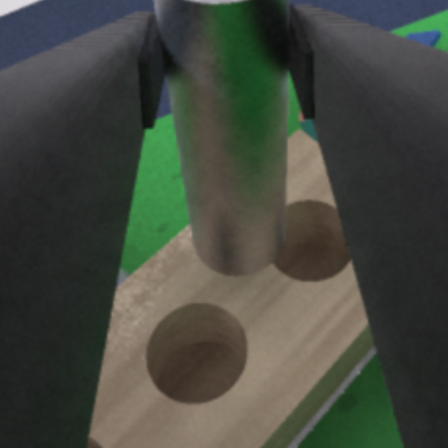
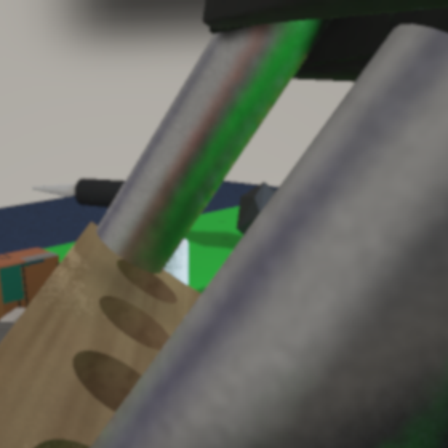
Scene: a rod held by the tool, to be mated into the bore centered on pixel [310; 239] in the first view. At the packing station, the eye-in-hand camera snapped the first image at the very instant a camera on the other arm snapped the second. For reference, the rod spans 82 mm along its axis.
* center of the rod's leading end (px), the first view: (239, 232)
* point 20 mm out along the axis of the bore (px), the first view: (314, 193)
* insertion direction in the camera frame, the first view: [-0.05, 0.68, 0.73]
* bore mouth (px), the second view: (147, 281)
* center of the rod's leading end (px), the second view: (129, 249)
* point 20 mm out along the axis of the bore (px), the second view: (186, 223)
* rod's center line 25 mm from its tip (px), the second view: (182, 166)
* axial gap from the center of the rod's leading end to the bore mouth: 8 mm
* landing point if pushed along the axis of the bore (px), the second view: (113, 275)
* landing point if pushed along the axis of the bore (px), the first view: (240, 250)

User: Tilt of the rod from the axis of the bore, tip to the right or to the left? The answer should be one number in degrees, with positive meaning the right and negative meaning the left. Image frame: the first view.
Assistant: 1

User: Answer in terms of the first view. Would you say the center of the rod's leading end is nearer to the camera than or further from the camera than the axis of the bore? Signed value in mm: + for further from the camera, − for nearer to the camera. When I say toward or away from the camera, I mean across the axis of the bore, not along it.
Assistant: -3

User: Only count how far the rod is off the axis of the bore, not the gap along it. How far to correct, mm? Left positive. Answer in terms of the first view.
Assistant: -16 mm

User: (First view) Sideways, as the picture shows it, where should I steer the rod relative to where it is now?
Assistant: Further right
